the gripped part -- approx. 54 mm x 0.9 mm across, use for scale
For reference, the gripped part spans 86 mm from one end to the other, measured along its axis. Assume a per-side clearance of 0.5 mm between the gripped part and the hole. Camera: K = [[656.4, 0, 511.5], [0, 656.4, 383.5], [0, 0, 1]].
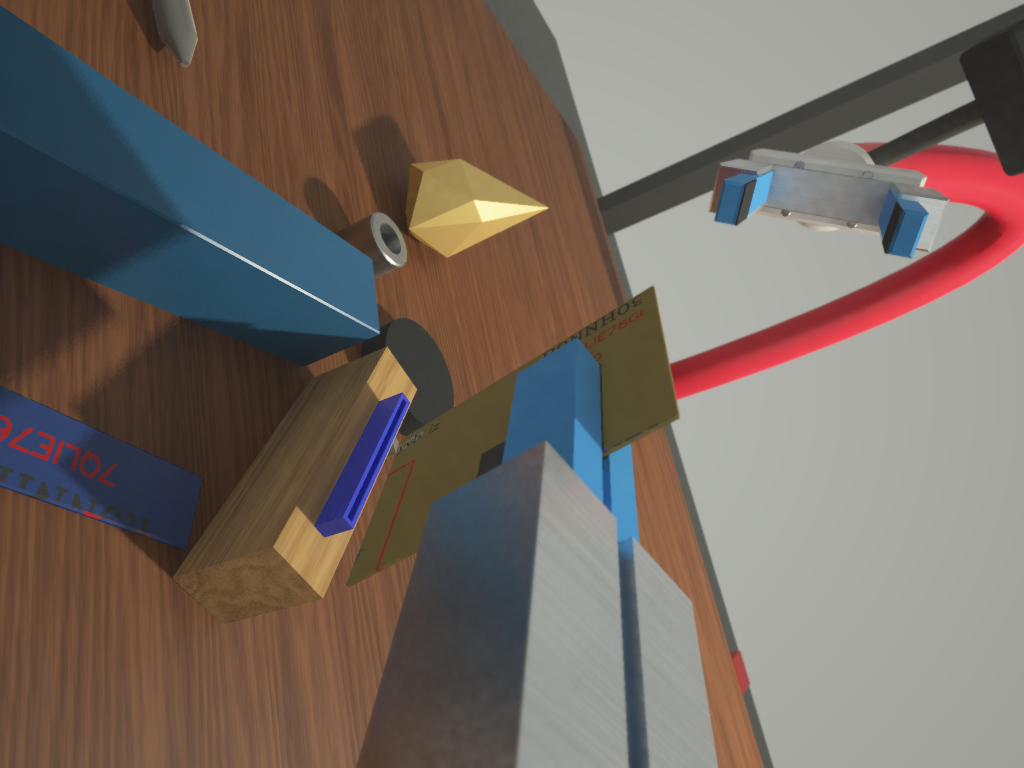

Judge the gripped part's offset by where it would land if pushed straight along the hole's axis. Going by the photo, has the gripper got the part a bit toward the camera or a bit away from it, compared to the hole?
A bit toward the camera, 23 mm.
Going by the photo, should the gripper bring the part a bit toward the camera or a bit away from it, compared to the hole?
A bit away from the camera, 23 mm.
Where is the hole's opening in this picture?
[380, 452]
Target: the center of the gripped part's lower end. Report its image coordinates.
[378, 504]
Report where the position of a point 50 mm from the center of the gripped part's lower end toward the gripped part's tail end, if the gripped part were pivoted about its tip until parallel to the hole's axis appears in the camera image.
[548, 450]
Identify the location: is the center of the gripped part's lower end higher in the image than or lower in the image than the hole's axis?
lower
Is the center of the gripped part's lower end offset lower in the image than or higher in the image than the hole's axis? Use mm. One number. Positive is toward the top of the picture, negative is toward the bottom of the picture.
-13
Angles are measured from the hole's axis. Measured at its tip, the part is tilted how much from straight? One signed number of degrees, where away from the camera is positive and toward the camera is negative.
+3°
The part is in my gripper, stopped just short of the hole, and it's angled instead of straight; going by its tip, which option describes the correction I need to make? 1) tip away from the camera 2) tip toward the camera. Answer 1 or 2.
2
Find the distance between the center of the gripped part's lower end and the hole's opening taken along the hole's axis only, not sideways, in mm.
10 mm
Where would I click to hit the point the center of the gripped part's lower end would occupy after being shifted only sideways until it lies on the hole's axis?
[407, 443]
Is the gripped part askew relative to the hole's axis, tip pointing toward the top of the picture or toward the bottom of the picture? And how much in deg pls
down, 10°
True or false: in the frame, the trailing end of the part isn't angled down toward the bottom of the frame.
True
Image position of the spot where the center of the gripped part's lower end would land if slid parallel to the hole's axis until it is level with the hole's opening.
[348, 513]
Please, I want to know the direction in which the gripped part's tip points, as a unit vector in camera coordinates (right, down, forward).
[-0.78, 0.47, 0.40]
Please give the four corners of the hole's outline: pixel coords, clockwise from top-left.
[403, 398], [406, 402], [352, 519], [348, 515]
